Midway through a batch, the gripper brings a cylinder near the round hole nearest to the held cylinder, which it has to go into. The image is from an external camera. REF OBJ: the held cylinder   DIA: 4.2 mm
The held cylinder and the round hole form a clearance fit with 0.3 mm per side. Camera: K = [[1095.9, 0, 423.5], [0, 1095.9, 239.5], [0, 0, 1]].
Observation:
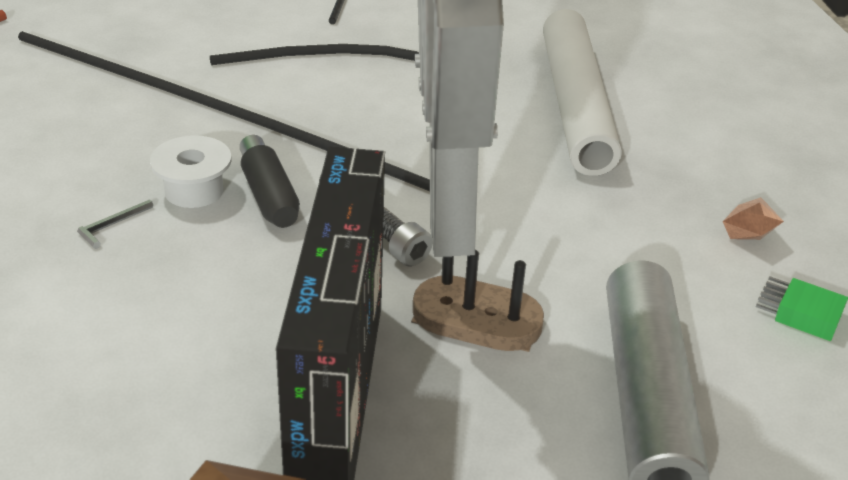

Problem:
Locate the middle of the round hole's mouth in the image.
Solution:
(446, 300)
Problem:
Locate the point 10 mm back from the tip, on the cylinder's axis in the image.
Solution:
(448, 261)
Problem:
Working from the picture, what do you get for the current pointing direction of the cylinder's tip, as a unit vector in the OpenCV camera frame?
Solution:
[-0.02, 0.74, 0.67]
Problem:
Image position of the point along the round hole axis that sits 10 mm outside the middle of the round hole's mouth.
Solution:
(448, 279)
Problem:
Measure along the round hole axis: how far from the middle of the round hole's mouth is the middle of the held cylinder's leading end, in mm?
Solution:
8.3 mm
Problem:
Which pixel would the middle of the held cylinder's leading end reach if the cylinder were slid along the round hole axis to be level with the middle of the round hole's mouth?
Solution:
(445, 299)
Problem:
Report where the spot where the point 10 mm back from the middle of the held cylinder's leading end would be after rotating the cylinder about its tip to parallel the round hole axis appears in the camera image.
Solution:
(448, 260)
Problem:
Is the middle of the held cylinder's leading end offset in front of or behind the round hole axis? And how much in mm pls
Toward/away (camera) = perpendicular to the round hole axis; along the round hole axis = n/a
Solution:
Behind, 0.5 mm
